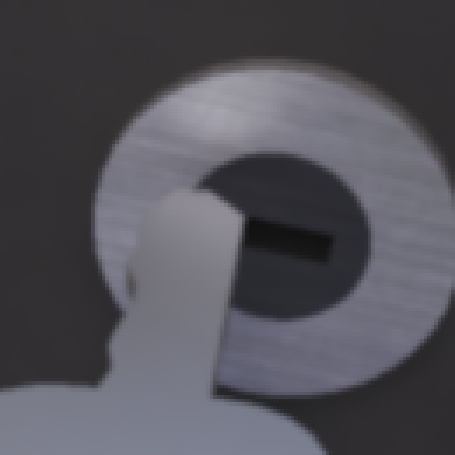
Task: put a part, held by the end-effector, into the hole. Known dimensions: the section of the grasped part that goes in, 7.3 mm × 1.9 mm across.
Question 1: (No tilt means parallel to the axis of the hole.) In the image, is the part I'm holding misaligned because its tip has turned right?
No
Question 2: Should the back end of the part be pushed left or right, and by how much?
Left, 2°
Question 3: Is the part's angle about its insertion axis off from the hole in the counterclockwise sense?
Yes.
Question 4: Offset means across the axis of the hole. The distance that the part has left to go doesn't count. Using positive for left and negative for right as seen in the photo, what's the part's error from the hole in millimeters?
+6 mm
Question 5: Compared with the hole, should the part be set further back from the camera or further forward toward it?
Further back
